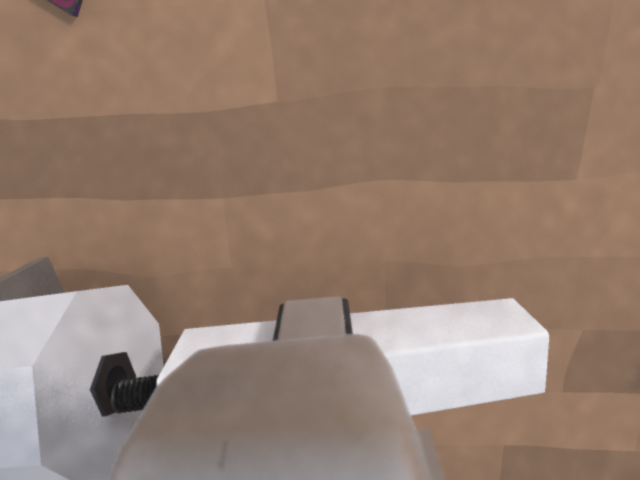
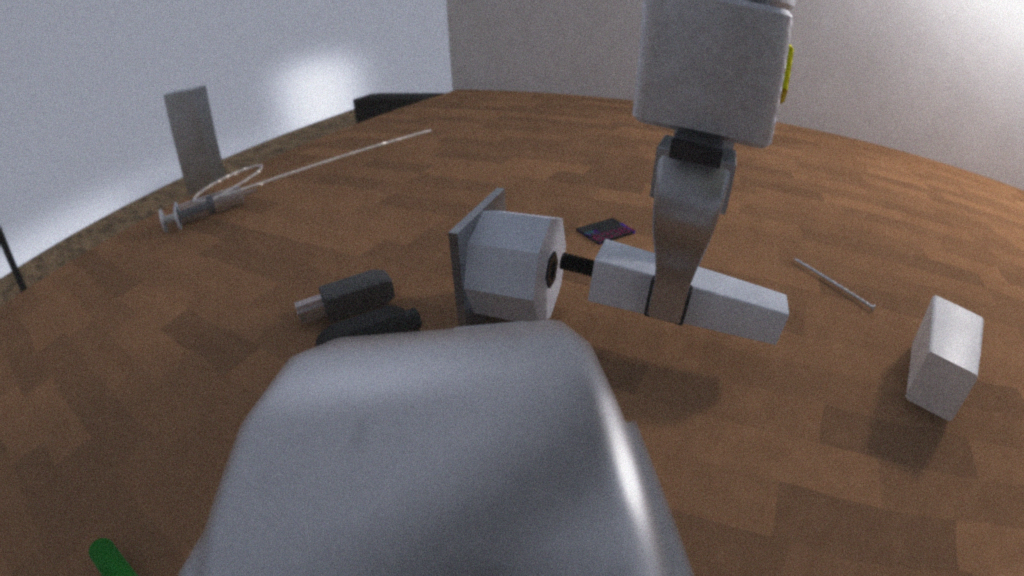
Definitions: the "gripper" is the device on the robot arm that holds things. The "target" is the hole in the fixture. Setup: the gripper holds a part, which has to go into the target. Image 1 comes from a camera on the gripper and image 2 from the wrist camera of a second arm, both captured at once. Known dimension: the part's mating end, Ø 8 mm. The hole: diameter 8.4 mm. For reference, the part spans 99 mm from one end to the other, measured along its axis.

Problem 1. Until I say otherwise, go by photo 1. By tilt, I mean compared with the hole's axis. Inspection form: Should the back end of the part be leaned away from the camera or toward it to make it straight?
The back end should be leaned 5.4° toward the camera.
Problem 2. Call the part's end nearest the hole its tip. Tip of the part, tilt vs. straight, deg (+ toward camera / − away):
5.4°
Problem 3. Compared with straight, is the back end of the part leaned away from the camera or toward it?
Away from the camera
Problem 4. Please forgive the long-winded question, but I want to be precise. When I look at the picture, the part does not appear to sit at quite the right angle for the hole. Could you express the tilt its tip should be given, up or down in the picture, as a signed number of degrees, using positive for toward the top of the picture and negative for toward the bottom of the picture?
+1.8°
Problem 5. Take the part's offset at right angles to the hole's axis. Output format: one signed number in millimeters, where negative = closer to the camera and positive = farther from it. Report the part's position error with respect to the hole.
-4
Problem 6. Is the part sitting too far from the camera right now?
No
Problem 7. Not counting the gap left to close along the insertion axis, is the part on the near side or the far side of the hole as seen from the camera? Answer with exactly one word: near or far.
near
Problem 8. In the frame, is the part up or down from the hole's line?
It's down from the line in the frame.
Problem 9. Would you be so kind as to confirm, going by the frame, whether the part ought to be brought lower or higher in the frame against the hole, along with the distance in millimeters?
Higher, 3 mm
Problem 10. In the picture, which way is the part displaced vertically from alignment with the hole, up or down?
Down
